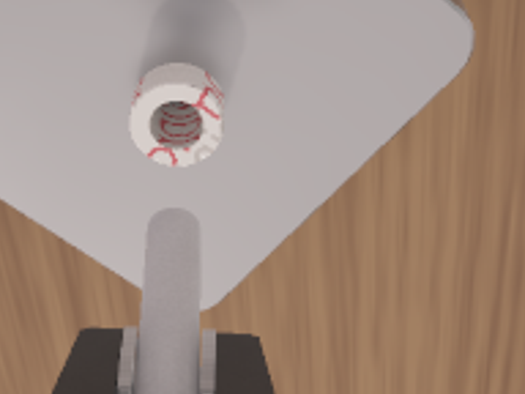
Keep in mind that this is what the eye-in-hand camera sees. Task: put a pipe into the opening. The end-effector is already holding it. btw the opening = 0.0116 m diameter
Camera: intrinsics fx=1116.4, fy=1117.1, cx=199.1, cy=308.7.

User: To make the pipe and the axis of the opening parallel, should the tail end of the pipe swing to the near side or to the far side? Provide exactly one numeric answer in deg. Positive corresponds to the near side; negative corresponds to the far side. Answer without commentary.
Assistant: 0.0
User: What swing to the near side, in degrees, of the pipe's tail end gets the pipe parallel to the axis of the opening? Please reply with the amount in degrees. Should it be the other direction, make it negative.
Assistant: 0.0
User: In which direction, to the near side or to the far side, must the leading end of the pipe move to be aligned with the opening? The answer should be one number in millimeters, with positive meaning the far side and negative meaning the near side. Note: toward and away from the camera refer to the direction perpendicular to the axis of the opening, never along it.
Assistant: -3
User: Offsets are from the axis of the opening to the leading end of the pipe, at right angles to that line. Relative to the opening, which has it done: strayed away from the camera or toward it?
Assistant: away
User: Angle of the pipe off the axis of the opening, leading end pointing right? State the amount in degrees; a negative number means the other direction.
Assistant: -1.1
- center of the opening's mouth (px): (176, 125)
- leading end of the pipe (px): (173, 230)
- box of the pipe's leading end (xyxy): [147, 207, 200, 252]
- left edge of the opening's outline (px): (149, 123)
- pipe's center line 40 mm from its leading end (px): (167, 371)
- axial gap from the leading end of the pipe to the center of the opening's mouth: 34 mm
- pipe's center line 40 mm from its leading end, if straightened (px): (163, 371)
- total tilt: 1.1 deg
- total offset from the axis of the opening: 3 mm
